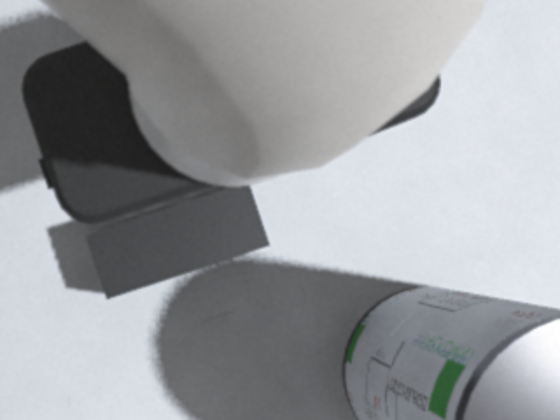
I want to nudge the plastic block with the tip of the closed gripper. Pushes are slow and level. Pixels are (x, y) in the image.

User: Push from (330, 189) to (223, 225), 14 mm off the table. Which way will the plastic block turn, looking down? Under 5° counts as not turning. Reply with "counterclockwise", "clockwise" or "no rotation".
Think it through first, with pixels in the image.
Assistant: In the image, it goes mostly left.
The center of mass is at (175, 240).
The push's line passes through the center of mass.
Pushing left, through the center of mass, slides it with almost no turn.
Answer: no rotation
